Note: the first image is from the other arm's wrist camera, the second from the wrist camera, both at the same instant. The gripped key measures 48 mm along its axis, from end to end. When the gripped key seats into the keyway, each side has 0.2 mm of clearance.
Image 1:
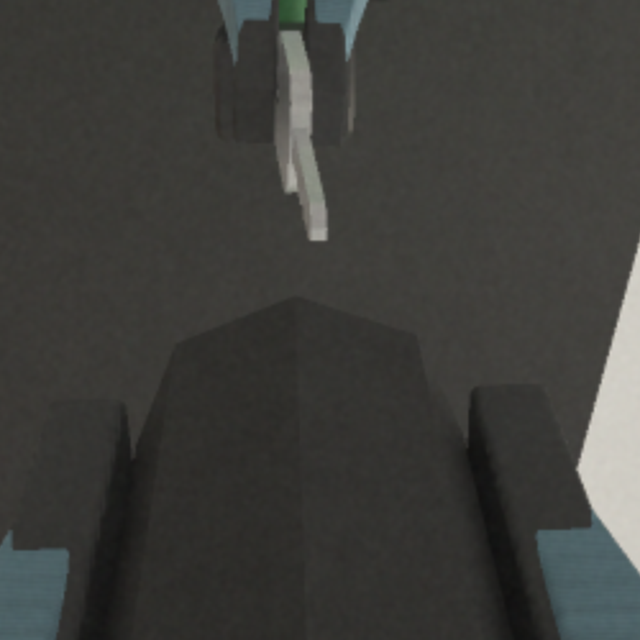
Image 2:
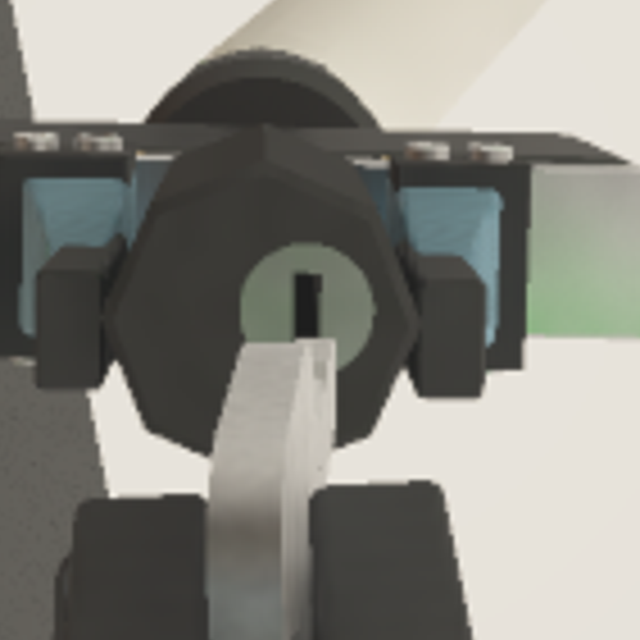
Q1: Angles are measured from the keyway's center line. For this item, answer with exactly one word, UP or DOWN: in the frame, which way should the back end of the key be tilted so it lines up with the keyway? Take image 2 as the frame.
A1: UP
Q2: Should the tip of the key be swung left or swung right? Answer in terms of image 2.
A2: It should be swung left.
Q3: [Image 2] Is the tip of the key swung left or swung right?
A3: It's swung right.
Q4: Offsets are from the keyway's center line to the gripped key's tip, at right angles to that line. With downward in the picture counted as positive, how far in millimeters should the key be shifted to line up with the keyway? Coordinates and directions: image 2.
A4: +6 mm
